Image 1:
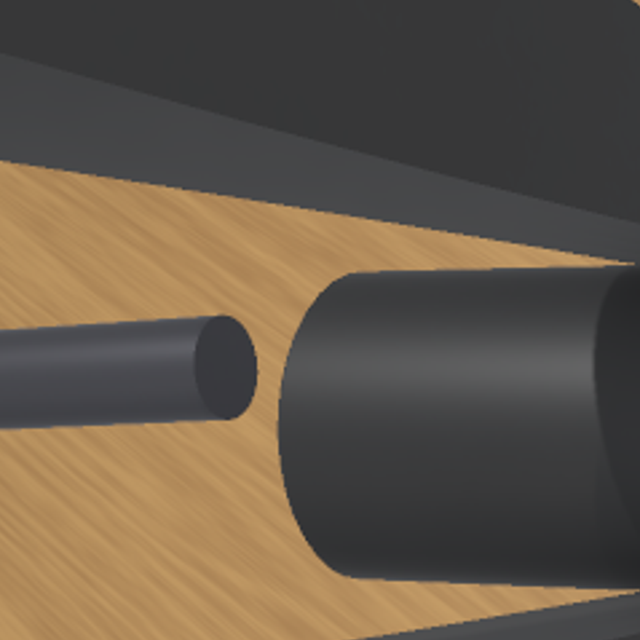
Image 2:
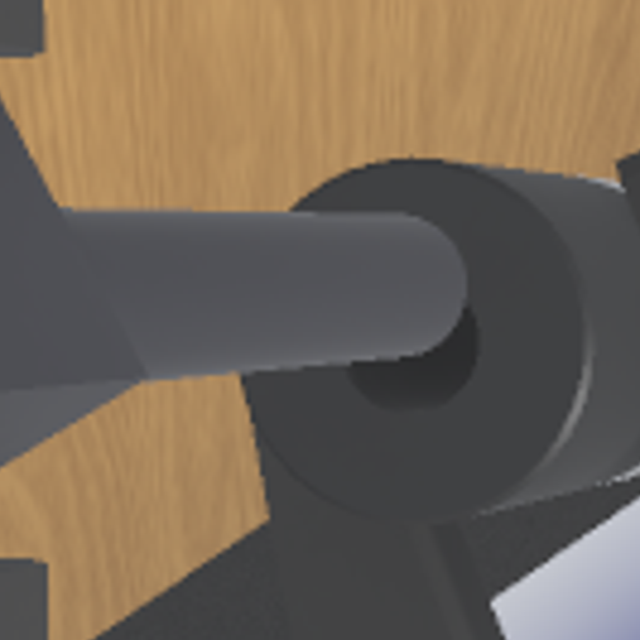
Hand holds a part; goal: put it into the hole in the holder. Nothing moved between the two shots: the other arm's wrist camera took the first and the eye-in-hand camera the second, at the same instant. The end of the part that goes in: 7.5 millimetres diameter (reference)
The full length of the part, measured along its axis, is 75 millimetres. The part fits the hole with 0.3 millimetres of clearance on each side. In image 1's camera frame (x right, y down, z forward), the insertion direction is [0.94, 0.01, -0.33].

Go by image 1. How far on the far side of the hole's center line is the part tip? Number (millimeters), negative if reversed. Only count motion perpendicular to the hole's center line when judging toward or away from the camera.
1.7

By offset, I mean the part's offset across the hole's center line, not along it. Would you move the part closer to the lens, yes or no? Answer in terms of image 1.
Yes

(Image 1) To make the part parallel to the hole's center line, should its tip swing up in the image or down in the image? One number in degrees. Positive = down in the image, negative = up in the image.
2

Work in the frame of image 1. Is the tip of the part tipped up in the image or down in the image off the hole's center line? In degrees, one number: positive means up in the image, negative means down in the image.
2

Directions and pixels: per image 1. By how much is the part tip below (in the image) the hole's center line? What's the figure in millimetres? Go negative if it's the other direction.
-4.0
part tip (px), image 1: [226, 367]
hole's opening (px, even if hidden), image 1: [362, 425]
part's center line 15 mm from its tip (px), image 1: [56, 376]
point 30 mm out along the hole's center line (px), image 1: [8, 422]
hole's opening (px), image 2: [408, 342]
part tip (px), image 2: [397, 285]
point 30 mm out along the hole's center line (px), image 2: [231, 353]
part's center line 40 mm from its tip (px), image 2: [83, 298]
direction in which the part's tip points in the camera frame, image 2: [0.47, -0.03, 0.88]
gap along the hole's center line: 12.2 mm
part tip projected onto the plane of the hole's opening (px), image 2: [460, 285]
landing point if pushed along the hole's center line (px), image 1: [375, 367]
